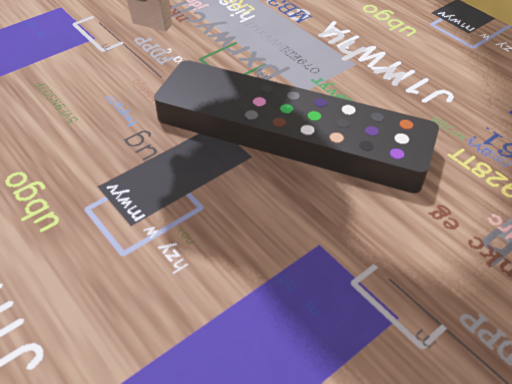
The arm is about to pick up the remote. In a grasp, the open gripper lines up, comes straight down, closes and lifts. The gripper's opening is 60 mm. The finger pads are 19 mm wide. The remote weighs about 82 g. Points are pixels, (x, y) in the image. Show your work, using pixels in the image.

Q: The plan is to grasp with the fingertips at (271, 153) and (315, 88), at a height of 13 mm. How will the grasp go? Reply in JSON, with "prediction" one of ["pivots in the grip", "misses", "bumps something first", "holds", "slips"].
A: Way in: clear.
The fingers overlap it by 3 mm from their tips.
Width at the pads: 41 mm
Once gripped, the pads press on it head-on.
Weight: about 82 g
Center of mass: (292, 122), 2 mm horizontally from the middle of where it's gripped
The pads can hold that.
Answer: {"prediction": "holds"}
